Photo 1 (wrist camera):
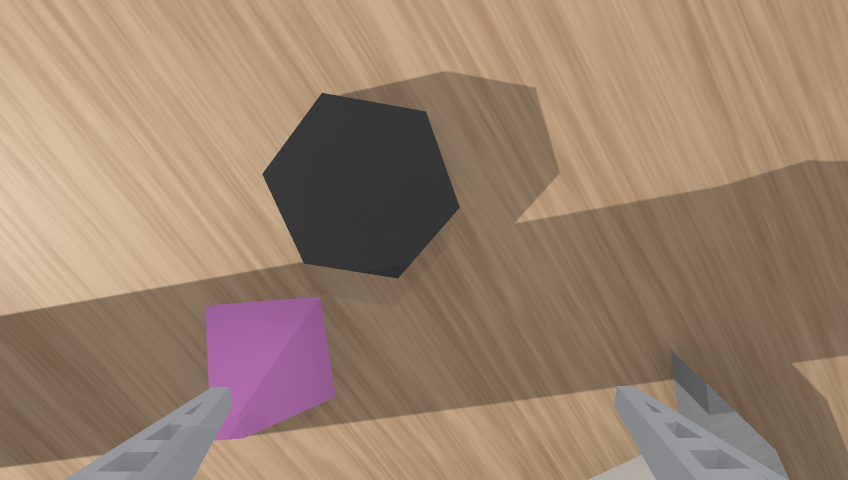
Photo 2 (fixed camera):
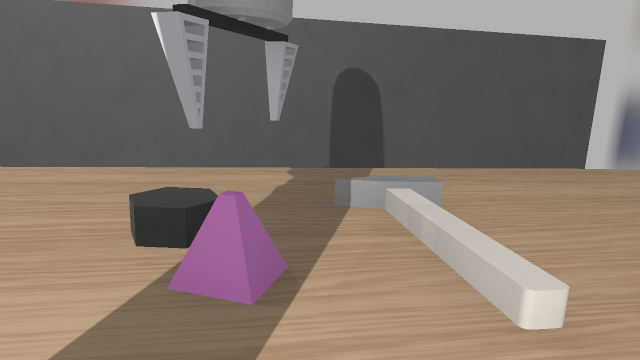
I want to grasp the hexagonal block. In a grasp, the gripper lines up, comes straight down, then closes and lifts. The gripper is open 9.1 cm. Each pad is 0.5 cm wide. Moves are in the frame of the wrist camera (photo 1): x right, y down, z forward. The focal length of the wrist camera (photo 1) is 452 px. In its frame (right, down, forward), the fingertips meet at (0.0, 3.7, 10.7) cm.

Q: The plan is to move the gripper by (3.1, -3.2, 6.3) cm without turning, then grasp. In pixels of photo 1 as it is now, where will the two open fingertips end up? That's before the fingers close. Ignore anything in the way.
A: (386, 253) and (627, 253)

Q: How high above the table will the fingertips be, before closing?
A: 0.8 cm

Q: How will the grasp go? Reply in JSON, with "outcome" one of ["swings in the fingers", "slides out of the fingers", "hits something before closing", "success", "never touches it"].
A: {"outcome": "hits something before closing"}
